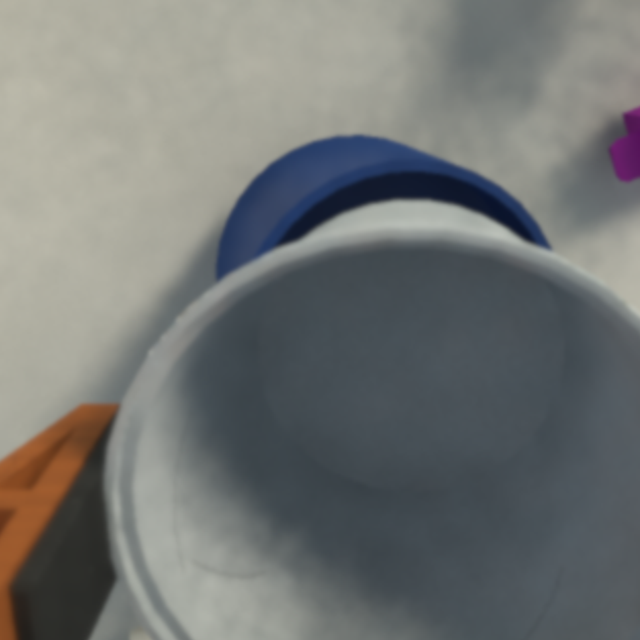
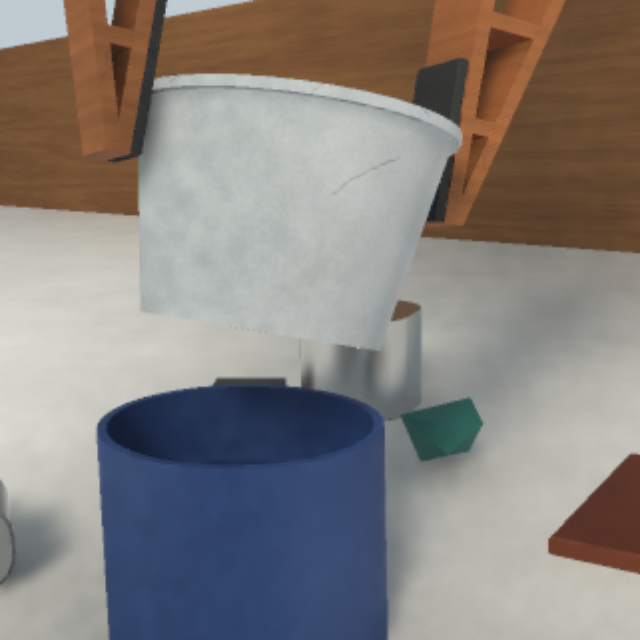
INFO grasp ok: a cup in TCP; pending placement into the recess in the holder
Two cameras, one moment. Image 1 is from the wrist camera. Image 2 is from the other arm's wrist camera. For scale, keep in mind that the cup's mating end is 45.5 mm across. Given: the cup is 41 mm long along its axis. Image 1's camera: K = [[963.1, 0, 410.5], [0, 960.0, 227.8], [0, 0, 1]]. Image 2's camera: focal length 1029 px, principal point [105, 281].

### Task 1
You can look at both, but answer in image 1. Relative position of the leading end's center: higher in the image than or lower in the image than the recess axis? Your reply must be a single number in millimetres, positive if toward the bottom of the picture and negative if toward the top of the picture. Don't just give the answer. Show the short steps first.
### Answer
Leading end at [410, 353], recess at [407, 327]
Gap along the axis ≈ 17.7 mm
Pushed straight in, it lands at [382, 319]
Its miss has a component of 9.9 px toward the top of the picture
Scale that way ≈ 5.98 px/mm
Offset = 9.9 / 5.98 = 1.7 mm
Answer: -1.7
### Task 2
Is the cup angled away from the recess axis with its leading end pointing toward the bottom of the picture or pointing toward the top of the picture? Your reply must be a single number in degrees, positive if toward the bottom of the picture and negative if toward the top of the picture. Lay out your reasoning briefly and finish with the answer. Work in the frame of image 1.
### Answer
Leading end at [410, 353]
30 mm back along its center line: [410, 463]
If it were straight, that would be at [480, 434]
The difference has a component of 25.8 px toward the bottom of the picture
At about 8.29 px/mm, that's 25.8 / 8.29 = 3.1 mm
Its back end leans asin(3.1 / 30) = 6° that way, so its leading end points toward the top of the picture
Answer: -6
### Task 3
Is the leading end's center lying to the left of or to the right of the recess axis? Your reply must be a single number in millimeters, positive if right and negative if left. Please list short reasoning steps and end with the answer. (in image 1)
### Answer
Leading end at [410, 353], recess at [407, 327]
Gap along the axis ≈ 17.7 mm
Pushed straight in, it lands at [382, 319]
Its miss has a component of 25.1 px left
Scale that way ≈ 6.05 px/mm
Offset = 25.1 / 6.05 = 4.1 mm
Answer: -4.1
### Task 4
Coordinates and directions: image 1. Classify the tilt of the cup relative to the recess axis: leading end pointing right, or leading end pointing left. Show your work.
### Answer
Leading end at [410, 353]
30 mm back along its center line: [410, 463]
If it were straight, that would be at [480, 434]
The difference has a component of 66.5 px left
At about 8.53 px/mm, that's 66.5 / 8.53 = 7.8 mm
Its back end leans asin(7.8 / 30) = 15° that way, so its leading end points right
Answer: Right
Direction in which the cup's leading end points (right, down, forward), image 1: [0.00, -0.29, 0.96]
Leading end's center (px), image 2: [257, 330]
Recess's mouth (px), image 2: [237, 421]
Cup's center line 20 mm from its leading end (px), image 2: [274, 227]
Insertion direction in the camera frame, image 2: [0.06, 0.99, 0.15]
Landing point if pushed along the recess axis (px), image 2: [261, 420]
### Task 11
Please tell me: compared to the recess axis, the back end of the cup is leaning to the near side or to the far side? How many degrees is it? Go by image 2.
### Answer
Far side, 12°
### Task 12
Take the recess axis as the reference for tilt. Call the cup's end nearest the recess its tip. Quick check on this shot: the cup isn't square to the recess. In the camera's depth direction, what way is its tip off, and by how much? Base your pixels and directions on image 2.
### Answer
Toward the camera, 12°
